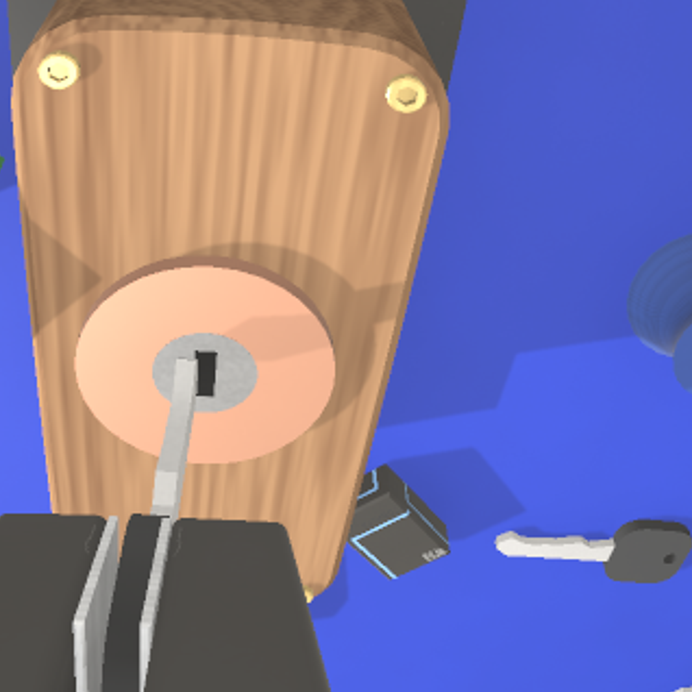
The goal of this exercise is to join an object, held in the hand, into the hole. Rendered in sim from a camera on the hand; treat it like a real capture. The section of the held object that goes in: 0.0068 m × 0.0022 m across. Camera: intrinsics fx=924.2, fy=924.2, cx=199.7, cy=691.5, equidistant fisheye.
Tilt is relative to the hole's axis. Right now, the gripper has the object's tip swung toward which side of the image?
Right
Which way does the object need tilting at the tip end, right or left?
Left
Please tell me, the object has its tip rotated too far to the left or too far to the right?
Too far to the right.
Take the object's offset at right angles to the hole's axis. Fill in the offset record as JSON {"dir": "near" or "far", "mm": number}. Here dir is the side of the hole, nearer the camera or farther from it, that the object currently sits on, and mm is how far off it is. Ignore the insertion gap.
{"dir": "near", "mm": 2.2}
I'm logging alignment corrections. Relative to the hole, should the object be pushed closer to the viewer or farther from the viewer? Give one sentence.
It should be pushed farther from the viewer.
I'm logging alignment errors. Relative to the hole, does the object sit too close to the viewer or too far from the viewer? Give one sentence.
It sits too close to the viewer.
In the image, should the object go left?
No
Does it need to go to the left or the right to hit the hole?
right
